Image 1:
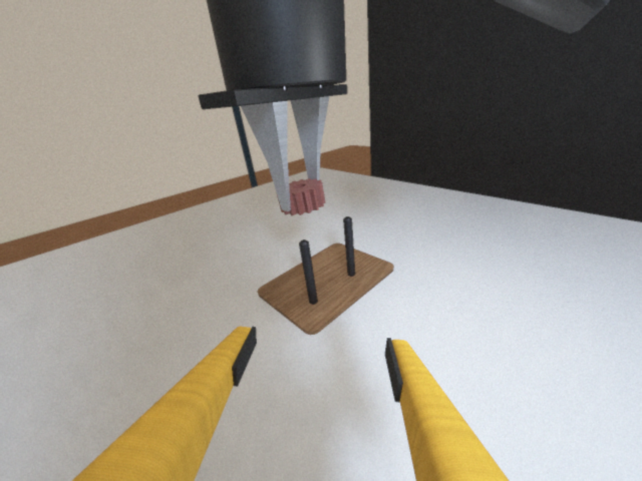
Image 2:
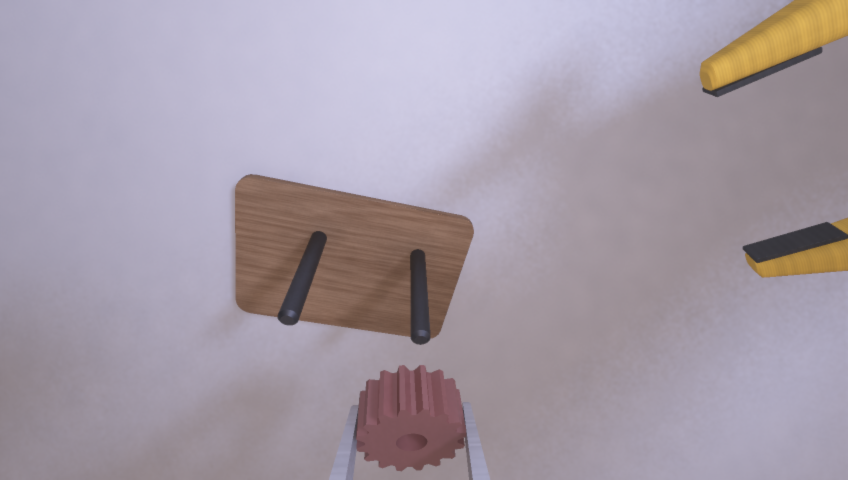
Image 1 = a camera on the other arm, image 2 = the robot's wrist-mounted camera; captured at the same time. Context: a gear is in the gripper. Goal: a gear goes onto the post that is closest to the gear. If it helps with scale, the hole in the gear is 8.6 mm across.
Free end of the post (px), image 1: [303, 241]
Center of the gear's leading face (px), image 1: [303, 206]
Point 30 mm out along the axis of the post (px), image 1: [296, 201]
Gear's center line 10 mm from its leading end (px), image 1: [300, 191]
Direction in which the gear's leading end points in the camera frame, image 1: [0.17, 0.86, 0.48]
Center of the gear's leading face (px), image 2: [409, 397]
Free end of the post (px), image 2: [420, 340]
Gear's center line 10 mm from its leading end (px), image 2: [411, 428]
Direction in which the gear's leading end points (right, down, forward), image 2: [-0.07, -0.55, 0.83]
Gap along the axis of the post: 0.0253 m
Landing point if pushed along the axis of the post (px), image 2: [409, 337]
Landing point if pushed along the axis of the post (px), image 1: [308, 238]

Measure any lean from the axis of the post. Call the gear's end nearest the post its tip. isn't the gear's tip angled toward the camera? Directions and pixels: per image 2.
yes

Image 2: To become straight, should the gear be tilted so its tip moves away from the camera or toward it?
It should be tilted so its tip moves away from the camera.

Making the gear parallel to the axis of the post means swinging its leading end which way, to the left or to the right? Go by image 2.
Right

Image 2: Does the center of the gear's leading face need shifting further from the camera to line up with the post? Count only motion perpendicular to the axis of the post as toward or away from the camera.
Yes
